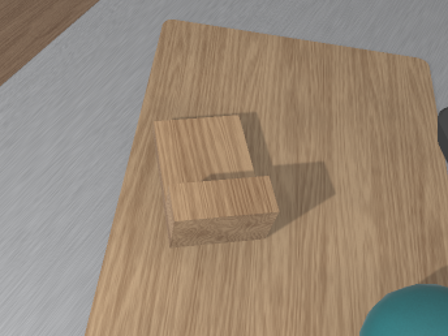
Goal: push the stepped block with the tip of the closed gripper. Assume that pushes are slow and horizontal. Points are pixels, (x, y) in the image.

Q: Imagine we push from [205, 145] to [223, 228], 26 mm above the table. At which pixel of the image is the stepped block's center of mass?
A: [210, 186]

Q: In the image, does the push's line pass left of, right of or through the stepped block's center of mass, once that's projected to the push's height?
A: Through it

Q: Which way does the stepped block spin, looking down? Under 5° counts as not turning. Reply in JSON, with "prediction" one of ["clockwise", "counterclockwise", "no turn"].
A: {"prediction": "no turn"}
